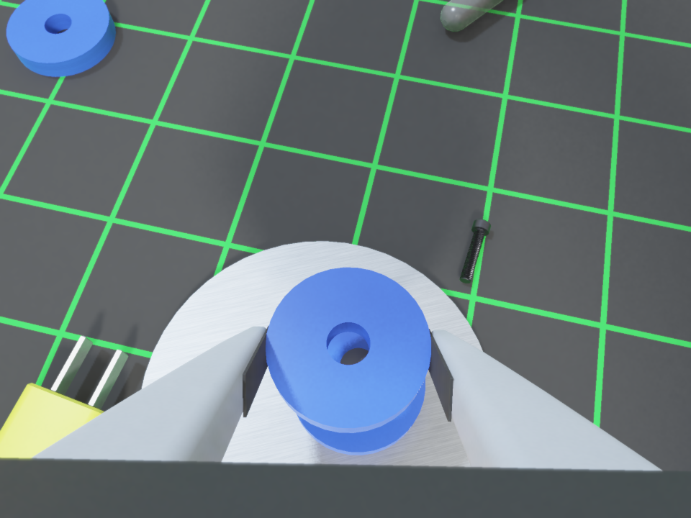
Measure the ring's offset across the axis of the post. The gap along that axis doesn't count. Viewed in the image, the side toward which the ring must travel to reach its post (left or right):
Right

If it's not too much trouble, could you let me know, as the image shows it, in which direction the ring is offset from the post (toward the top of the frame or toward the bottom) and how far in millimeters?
Toward the top of the frame, 1.6 mm
